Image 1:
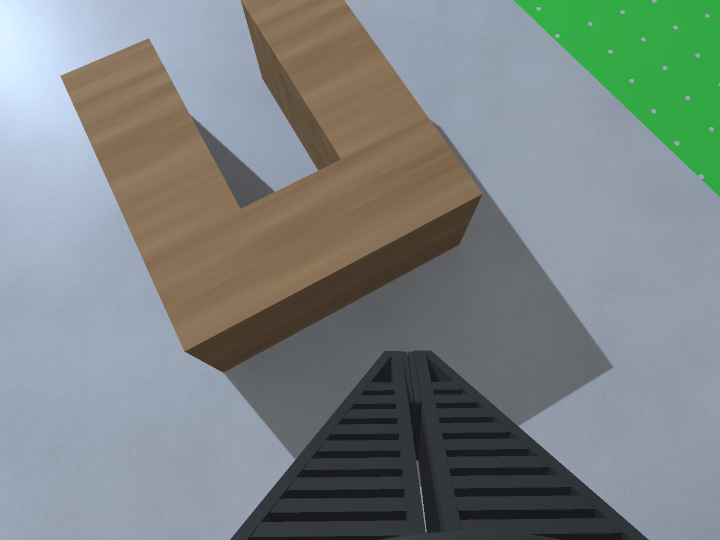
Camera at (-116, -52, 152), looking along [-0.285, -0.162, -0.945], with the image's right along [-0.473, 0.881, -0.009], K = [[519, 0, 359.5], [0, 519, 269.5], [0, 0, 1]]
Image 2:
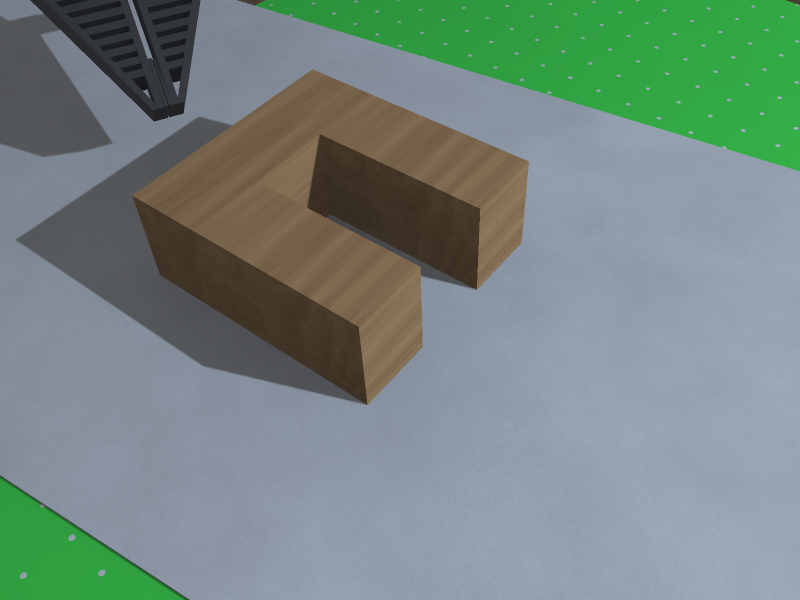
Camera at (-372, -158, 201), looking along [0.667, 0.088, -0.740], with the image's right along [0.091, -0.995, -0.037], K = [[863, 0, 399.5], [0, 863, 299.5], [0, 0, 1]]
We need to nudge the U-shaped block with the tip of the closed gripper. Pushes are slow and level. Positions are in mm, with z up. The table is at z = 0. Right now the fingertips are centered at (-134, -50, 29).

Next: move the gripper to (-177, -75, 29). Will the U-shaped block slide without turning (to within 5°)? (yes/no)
no

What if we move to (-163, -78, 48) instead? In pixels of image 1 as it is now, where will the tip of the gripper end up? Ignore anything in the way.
(360, 193)
